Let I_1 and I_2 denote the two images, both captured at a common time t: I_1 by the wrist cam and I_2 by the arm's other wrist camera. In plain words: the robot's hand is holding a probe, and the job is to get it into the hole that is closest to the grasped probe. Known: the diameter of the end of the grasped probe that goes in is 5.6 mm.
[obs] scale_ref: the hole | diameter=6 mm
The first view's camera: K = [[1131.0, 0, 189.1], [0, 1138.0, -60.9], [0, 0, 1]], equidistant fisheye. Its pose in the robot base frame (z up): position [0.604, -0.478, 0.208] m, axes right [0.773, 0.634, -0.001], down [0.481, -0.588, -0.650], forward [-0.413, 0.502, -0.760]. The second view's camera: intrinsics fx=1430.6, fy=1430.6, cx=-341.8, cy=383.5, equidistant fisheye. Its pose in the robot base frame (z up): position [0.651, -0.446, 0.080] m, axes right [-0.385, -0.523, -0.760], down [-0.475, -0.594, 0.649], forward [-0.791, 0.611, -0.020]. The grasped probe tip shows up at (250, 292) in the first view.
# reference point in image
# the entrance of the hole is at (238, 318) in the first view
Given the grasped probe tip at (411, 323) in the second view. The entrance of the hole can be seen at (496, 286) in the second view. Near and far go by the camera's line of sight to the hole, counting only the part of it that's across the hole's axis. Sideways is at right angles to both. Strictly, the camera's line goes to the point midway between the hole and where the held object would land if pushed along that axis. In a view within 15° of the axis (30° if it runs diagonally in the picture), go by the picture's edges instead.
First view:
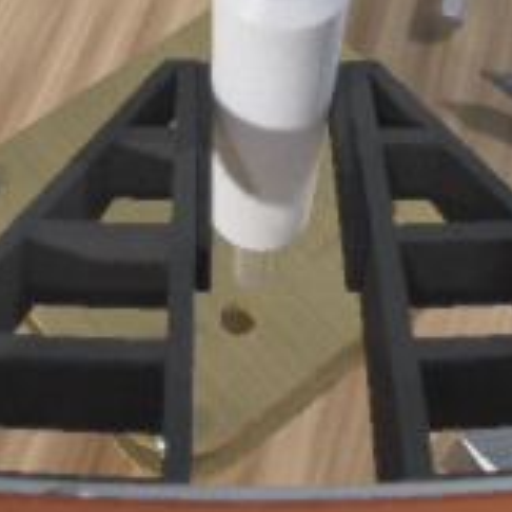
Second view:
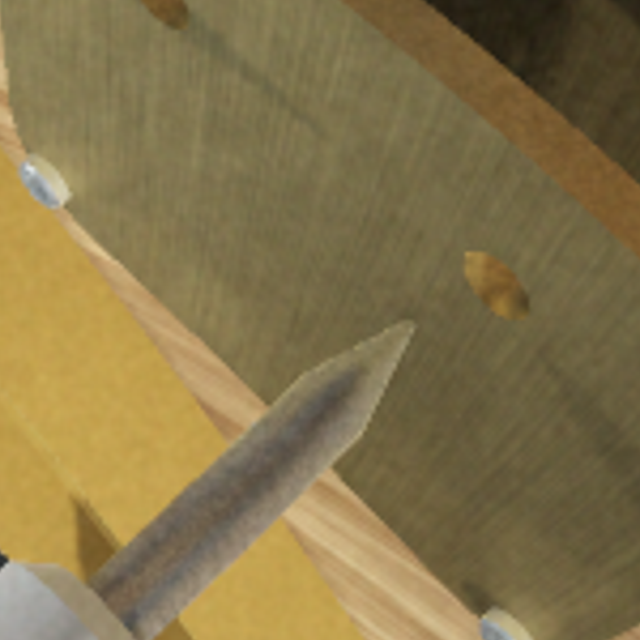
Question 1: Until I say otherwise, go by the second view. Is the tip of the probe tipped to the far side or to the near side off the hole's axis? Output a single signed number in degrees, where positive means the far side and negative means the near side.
0
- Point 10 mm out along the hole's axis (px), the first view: (240, 295)
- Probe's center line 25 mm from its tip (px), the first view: (257, 224)
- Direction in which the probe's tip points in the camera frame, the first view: [0.00, 0.65, 0.76]
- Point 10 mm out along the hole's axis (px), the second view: (405, 383)
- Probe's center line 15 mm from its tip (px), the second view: (262, 473)
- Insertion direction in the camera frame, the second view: [0.76, -0.65, 0.02]
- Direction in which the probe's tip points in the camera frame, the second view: [0.76, -0.65, 0.02]
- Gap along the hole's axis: 6 mm
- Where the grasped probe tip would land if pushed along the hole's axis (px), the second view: (467, 263)
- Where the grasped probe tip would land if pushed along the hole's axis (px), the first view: (248, 307)
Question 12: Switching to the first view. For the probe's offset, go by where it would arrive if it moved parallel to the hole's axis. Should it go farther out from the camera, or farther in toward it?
Farther in toward the camera, 2 mm.
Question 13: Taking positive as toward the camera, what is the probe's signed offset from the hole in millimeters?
-2 mm
